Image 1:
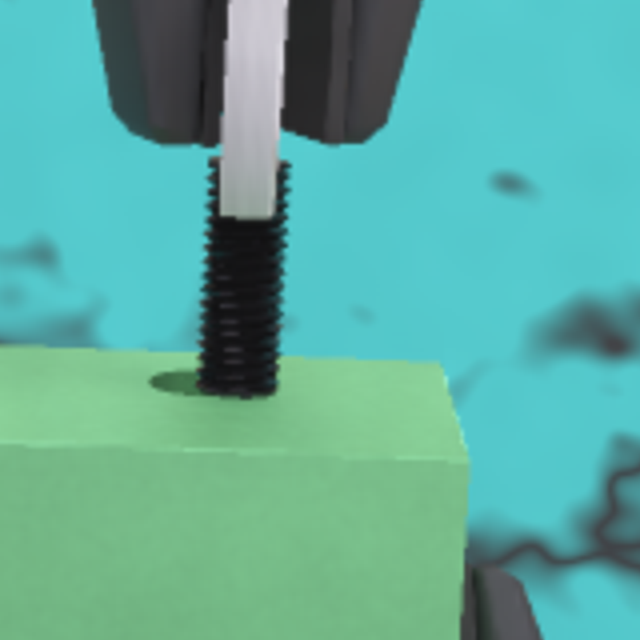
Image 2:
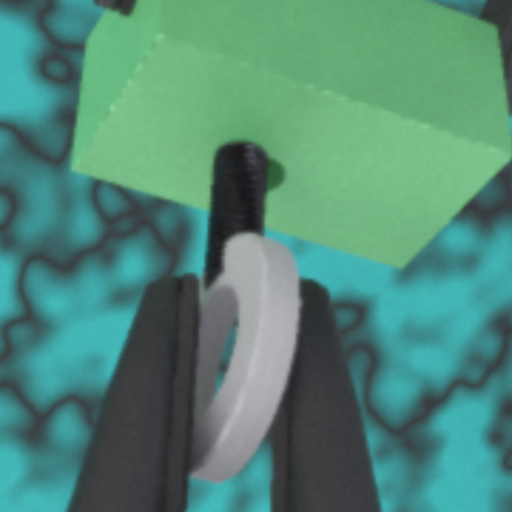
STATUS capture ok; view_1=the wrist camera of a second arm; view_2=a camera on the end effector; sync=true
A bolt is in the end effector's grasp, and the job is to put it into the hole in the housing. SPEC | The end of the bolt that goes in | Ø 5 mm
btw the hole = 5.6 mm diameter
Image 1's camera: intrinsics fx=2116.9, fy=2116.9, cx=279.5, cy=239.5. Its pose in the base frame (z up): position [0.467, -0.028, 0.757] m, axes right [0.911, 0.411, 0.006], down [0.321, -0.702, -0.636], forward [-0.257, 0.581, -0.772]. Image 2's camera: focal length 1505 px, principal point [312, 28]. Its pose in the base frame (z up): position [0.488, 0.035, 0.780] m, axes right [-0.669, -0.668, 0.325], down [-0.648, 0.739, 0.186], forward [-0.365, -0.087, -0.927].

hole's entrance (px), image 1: [196, 382]
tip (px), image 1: [236, 389]
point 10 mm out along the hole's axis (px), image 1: [201, 215]
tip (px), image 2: [241, 155]
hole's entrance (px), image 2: [255, 174]
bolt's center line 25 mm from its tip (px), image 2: [222, 415]
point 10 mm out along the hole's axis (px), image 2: [253, 267]
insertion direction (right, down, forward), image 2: [-0.01, -0.72, 0.69]
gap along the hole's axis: 0 mm
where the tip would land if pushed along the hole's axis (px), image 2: [241, 153]
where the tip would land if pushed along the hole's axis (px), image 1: [236, 394]

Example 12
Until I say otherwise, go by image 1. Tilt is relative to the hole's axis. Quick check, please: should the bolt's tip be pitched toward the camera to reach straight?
No

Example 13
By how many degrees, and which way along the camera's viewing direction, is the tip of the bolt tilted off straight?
2.9° toward the camera

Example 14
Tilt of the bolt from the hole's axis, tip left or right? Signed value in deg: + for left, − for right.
1.1

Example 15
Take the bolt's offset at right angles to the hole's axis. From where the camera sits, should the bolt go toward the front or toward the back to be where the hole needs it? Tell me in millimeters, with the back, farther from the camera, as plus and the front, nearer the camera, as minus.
+2 mm

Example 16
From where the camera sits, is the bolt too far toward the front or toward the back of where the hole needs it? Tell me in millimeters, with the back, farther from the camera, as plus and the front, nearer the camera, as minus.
-2 mm
